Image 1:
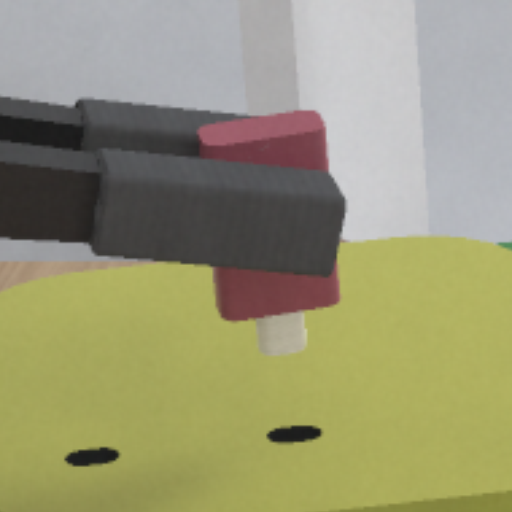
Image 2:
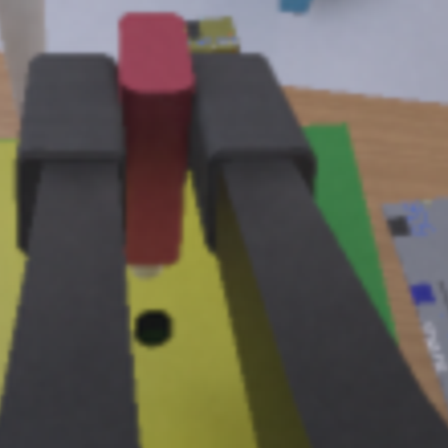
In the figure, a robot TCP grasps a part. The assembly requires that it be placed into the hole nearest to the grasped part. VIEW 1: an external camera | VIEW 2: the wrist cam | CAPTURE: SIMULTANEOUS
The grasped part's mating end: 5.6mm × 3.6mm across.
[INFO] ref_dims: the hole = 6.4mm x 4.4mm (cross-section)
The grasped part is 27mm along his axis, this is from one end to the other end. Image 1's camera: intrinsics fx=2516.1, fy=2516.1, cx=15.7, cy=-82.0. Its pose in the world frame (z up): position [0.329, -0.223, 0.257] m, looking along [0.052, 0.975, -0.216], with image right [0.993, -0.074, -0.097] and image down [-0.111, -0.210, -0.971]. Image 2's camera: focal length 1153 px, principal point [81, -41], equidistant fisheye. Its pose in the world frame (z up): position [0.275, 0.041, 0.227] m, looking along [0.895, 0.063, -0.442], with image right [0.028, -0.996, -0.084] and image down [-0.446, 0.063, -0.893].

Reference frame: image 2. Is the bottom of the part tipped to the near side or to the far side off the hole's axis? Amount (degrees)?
1.8° to the far side
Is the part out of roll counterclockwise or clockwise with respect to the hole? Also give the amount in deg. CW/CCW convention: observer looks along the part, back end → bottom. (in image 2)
3.0° counterclockwise
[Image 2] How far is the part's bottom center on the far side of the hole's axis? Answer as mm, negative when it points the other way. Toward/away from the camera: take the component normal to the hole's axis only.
-0.5
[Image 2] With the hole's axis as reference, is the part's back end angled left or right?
right
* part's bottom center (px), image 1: [282, 347]
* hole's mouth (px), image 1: [294, 434]
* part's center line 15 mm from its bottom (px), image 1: [270, 227]
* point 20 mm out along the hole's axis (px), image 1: [281, 270]
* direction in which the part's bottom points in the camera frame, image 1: [0.12, 0.95, 0.30]
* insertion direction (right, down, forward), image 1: [0.10, 0.97, 0.22]
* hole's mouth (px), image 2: [153, 327]
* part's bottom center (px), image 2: [145, 262]
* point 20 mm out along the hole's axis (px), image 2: [144, 190]
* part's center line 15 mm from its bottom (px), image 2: [150, 152]
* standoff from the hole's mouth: 10.6 mm
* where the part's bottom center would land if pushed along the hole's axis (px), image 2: [150, 331]
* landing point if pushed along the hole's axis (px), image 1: [289, 433]
